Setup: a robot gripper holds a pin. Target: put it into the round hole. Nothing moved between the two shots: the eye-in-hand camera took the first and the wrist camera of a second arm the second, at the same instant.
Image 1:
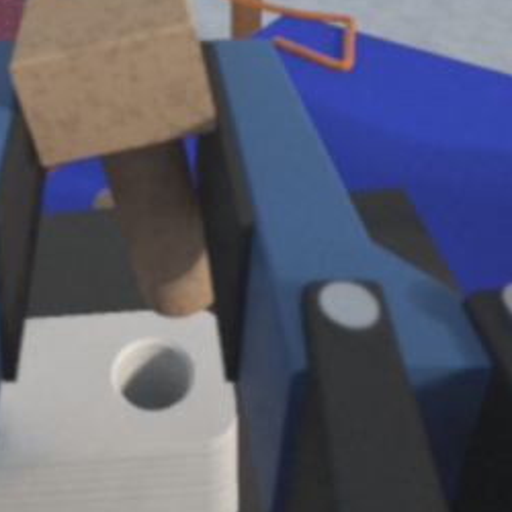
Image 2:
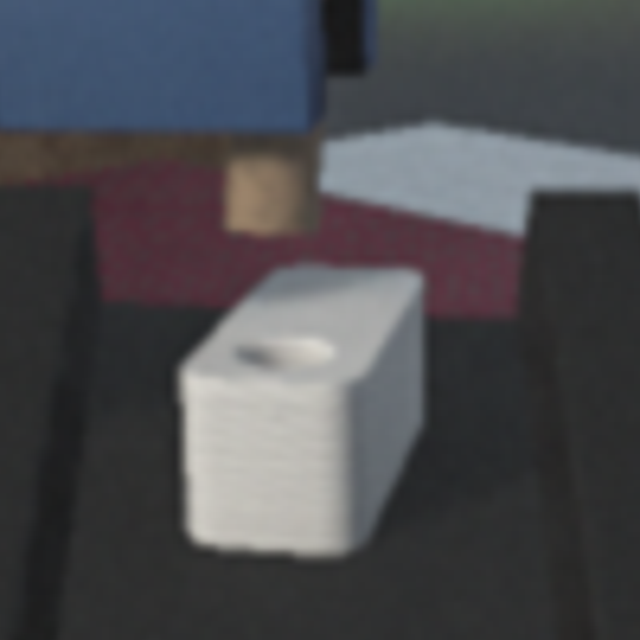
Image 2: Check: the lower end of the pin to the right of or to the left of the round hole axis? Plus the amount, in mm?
1.0 mm left

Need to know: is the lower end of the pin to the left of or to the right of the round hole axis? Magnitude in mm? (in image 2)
1.0 mm left

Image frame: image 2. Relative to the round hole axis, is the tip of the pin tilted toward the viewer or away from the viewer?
Toward

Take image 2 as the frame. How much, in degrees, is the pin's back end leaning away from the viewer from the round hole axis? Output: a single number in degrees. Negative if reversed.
+9

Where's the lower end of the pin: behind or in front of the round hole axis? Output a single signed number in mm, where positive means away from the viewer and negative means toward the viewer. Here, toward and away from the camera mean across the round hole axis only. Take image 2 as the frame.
-5.5
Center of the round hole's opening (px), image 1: (152, 372)
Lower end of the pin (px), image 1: (180, 285)
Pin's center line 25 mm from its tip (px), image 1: (145, 162)
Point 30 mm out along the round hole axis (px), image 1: (141, 237)
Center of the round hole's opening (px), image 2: (284, 352)
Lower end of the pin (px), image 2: (274, 229)
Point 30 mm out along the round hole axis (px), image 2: (278, 142)
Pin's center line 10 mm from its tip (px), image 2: (275, 155)
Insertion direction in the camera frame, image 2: [0.02, 0.98, 0.20]
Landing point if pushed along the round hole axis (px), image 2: (277, 364)
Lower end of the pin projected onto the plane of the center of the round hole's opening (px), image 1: (185, 368)

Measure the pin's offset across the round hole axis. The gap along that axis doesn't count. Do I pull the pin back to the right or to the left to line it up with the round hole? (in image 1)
left

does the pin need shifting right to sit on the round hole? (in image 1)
no

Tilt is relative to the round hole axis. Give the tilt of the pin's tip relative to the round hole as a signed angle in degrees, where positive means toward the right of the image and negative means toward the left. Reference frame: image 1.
+9°

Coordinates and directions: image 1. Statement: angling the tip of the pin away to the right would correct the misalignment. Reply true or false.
false
